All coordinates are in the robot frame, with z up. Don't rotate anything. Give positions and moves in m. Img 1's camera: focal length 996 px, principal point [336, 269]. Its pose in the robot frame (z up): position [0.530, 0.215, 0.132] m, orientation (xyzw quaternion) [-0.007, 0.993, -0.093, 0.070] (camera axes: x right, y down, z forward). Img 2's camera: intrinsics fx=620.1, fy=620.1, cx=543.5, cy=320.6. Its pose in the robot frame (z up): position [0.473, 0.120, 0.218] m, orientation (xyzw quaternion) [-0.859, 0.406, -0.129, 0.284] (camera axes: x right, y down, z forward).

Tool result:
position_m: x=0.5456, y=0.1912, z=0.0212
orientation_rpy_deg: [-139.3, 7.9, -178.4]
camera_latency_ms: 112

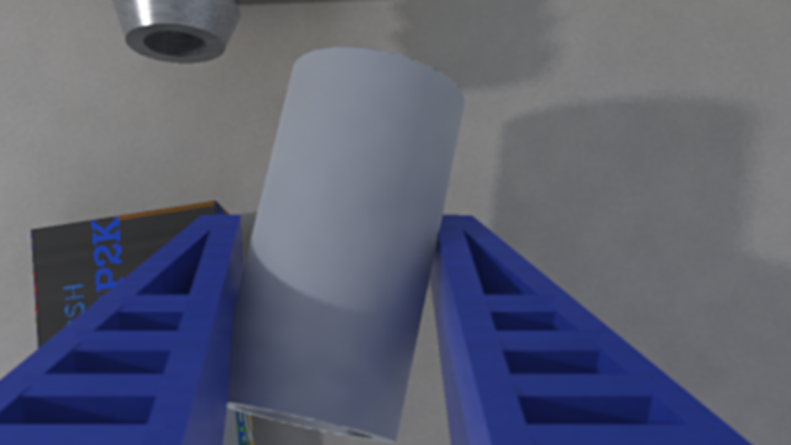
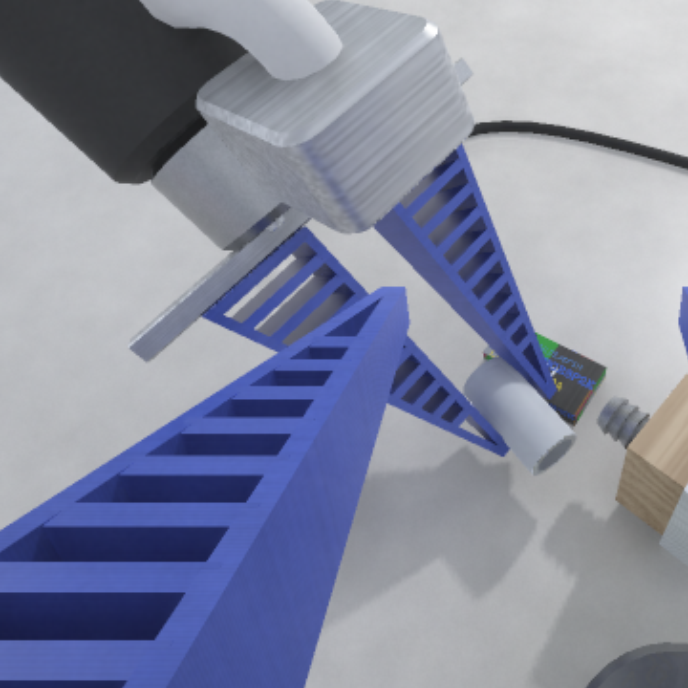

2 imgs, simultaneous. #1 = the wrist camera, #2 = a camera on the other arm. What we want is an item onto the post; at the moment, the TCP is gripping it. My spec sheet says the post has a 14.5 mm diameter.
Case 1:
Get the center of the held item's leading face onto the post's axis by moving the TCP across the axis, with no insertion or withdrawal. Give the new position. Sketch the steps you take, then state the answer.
Now at x=0.5456, y=0.1912, z=0.0212
Move by x=0.0229, y=0.0000, z=0.0034
x: 0.5456 + 0.0229 = 0.5685
y: 0.1912 + 0.0000 = 0.1912
z: 0.0212 + 0.0034 = 0.0246
Final answer: x=0.5685, y=0.1912, z=0.0246
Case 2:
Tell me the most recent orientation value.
[-139.3, 7.9, -178.4]
